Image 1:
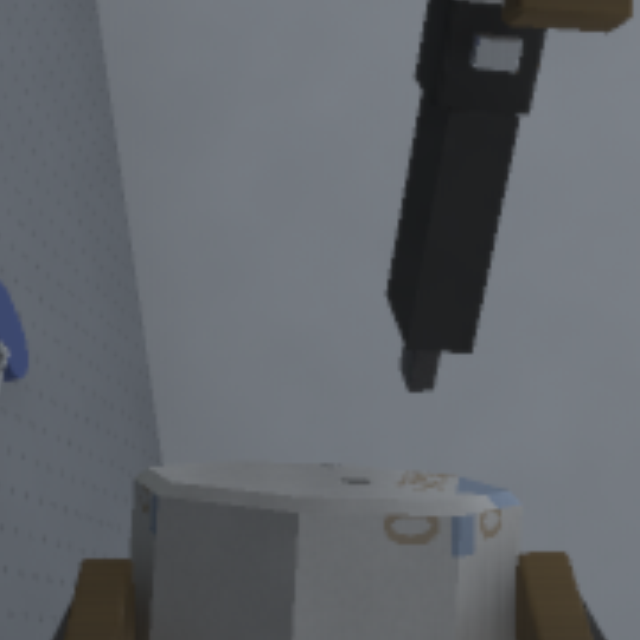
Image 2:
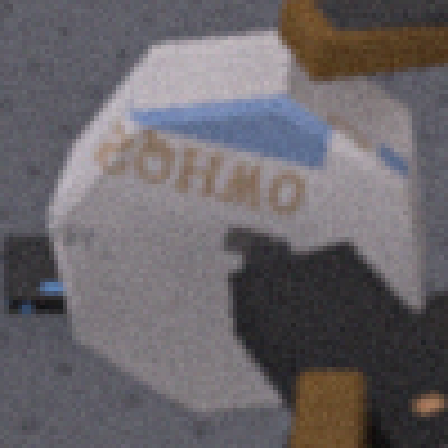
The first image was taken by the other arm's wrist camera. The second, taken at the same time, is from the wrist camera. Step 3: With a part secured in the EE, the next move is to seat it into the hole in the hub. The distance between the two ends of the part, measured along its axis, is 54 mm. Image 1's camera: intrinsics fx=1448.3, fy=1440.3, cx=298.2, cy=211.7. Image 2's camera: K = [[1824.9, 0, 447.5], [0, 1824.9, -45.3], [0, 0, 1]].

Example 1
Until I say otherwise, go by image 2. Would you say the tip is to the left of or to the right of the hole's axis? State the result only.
Right
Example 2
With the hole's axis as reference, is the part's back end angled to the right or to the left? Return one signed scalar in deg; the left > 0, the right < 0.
-27
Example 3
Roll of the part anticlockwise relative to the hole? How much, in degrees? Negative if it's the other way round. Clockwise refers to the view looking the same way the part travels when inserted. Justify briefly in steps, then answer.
Across its tip, its midline runs from [238, 261] to [289, 247]
Matched to the hole, that would run from [239, 254] to [289, 254]
So it's rolled about 16° anticlockwise
Final answer: 16
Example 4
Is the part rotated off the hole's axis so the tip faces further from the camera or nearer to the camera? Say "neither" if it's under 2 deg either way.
Further
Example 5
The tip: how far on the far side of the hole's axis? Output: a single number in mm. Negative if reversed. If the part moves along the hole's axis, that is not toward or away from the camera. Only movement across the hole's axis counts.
-5.5
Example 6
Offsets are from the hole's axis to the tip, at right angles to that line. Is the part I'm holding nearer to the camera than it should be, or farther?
It's nearer than it should be.
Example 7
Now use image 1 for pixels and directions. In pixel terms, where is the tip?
[416, 380]
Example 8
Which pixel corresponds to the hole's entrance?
[355, 481]
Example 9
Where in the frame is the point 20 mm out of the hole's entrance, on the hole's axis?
[364, 278]
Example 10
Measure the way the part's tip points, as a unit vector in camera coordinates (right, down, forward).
[-0.13, 0.92, 0.37]
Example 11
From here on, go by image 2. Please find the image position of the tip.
[264, 254]
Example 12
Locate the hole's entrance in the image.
[249, 243]
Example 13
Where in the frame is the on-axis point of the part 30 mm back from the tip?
[408, 427]
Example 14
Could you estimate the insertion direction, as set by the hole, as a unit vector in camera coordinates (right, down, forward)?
[0.00, -0.38, 0.92]
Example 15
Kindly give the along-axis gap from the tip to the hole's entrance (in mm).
10.3 mm
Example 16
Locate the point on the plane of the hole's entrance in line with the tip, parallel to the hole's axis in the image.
[274, 198]
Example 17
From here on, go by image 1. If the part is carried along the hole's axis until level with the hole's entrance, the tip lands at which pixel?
[411, 486]
